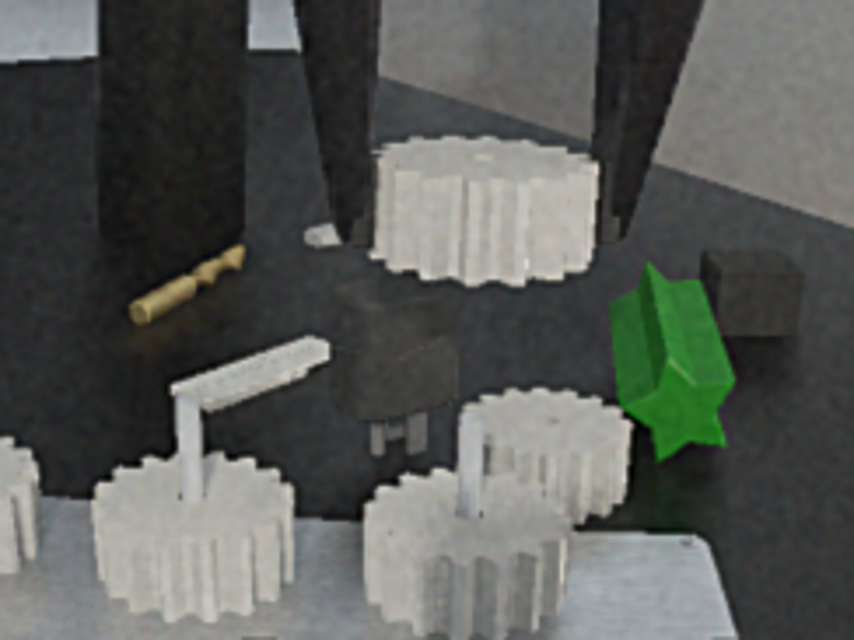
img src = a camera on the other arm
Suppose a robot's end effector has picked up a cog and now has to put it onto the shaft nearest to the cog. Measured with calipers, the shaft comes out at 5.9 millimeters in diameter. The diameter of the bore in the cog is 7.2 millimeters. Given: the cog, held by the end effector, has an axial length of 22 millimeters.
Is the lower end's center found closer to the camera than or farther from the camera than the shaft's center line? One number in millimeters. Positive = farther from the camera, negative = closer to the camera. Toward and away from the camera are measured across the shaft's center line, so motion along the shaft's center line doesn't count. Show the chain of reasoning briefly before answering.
Lower end at (479, 251), shaft at (472, 416)
Gap along the axis ≈ 41.9 mm
Pushed straight on, it lands at (471, 416)
Its miss has a component of 0.2 px closer to the camera
Scale that way ≈ 1.66 px/mm
Offset = 0.2 / 1.66 = 0.1 mm
Final answer: -0.1

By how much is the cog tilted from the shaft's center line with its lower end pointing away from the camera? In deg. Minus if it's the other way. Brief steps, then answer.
If it were straight, the cog would be seen about 74° from end-on
It's seen about 74° from end-on
Its rear end leans 74 - 74 = 0°
Final answer: 0
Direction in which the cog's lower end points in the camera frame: [-0.05, 0.97, 0.25]
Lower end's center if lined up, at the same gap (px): (480, 251)
